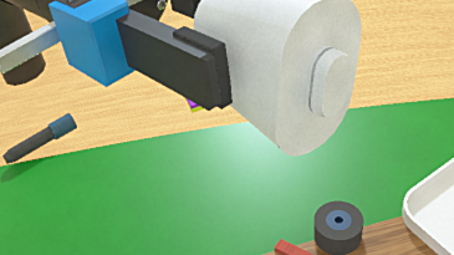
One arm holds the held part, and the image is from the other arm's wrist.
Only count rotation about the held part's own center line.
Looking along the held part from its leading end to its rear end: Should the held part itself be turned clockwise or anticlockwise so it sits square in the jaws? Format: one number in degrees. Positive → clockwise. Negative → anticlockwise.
-11

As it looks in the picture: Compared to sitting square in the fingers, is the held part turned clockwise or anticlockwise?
Clockwise

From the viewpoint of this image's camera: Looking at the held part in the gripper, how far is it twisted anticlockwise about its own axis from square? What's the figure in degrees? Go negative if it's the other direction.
-11

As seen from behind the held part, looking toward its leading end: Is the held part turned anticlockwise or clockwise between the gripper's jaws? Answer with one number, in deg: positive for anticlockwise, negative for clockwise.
11
